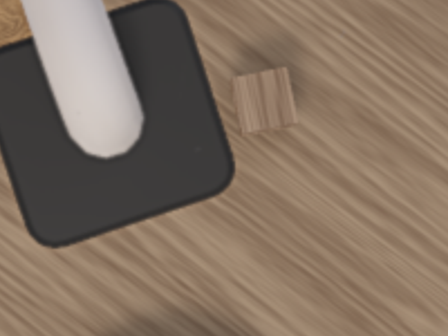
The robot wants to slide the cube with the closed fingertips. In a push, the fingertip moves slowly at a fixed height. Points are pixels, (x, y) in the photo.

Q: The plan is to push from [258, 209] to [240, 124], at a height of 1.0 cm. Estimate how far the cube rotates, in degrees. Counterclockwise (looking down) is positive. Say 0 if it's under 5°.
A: -29
